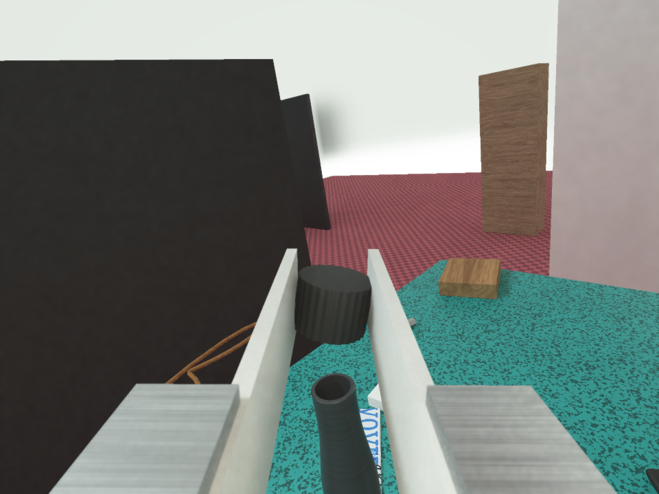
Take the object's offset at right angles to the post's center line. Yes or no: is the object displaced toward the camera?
Yes

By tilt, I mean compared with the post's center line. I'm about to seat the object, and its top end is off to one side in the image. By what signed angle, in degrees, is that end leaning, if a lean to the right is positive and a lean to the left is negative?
17°

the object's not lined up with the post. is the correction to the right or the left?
to the left

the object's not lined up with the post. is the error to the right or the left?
to the right

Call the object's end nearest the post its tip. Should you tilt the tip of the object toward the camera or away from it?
away

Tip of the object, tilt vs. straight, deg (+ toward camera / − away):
2°
